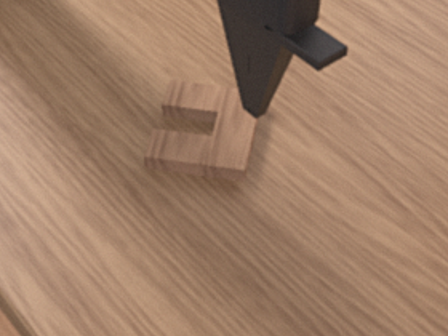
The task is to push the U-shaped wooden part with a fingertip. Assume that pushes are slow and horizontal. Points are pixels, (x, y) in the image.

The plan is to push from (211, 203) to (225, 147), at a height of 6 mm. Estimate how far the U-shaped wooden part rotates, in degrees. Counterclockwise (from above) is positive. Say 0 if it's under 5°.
11
